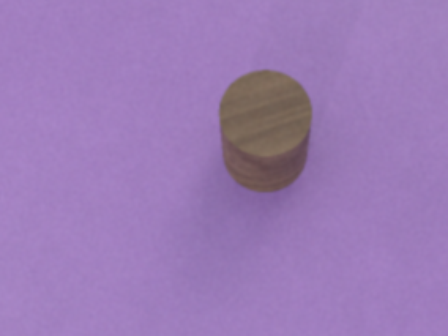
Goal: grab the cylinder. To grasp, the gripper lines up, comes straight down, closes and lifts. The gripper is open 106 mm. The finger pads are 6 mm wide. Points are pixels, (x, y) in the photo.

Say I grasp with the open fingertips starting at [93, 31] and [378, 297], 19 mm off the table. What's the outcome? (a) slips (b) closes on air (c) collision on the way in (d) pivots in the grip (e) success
a
